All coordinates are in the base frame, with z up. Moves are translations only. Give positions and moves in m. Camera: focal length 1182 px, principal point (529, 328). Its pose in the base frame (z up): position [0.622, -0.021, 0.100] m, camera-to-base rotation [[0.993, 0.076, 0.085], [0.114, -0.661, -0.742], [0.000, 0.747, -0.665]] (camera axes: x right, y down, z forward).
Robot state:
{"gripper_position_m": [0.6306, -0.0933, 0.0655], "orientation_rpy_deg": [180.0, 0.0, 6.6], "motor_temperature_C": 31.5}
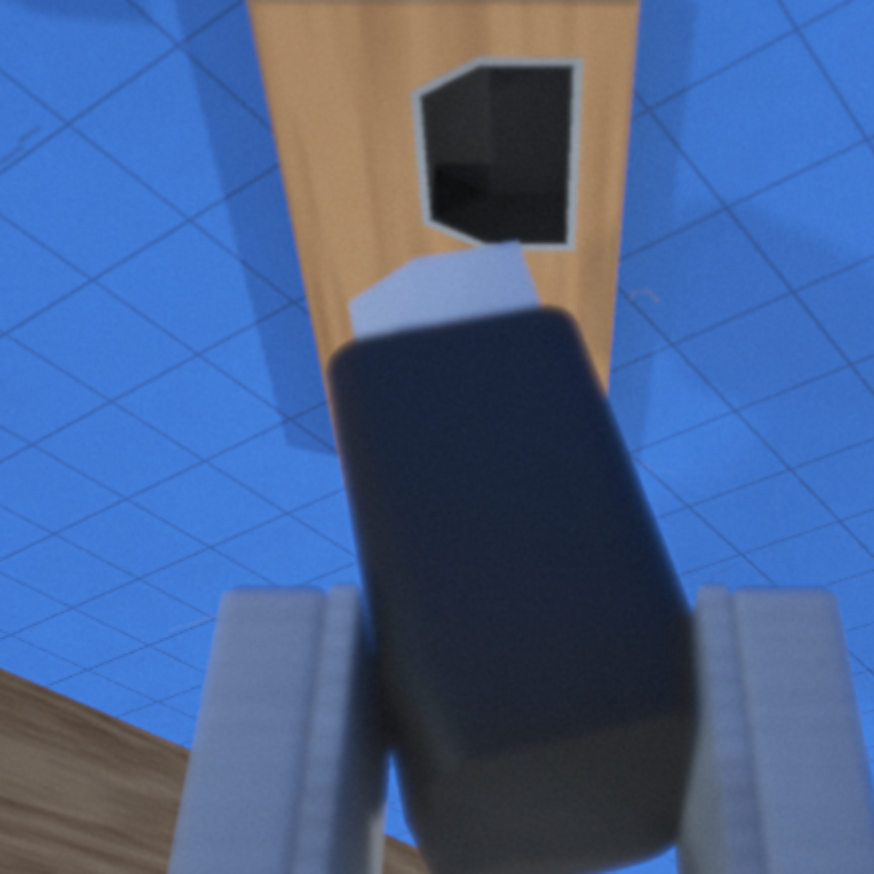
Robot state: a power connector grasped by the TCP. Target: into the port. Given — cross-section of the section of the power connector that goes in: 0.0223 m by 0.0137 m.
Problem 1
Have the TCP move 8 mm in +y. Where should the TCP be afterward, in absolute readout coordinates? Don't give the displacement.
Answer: [0.6306, -0.0853, 0.0655]

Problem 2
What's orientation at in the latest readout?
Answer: [180.0, 0.0, 6.6]
